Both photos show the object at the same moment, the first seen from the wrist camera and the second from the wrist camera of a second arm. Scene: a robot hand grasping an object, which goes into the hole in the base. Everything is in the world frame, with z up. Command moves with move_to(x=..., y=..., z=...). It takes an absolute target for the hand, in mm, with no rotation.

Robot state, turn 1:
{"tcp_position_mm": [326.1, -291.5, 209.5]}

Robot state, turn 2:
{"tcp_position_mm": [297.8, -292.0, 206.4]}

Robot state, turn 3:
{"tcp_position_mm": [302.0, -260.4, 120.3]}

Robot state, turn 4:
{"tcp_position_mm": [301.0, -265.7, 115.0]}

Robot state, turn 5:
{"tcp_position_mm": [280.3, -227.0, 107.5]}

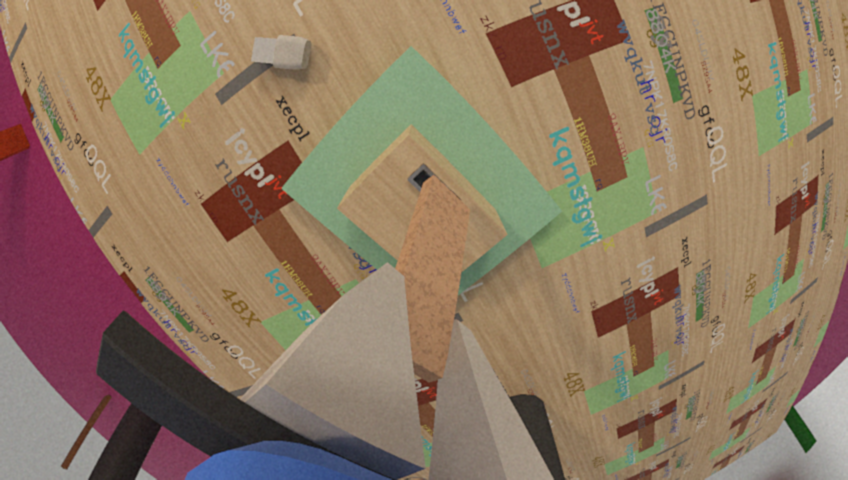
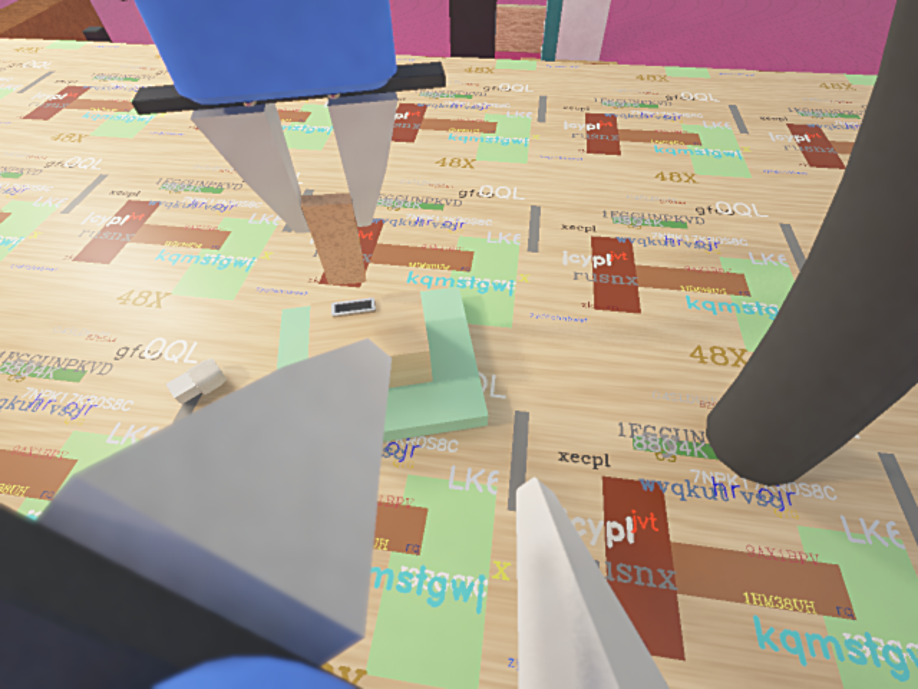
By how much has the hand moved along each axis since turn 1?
[-45.8, 64.5, -102.0]
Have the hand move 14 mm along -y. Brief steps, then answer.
Now at [280.3, -227.0, 107.5]
Move by [0.0, -14.0, 0.0]
x: 280.3 + 0.0 = 280.3
y: -227.0 - 14.0 = -241.0
z: 107.5 + 0.0 = 107.5
Final answer: move_to(x=280.3, y=-241.0, z=107.5)
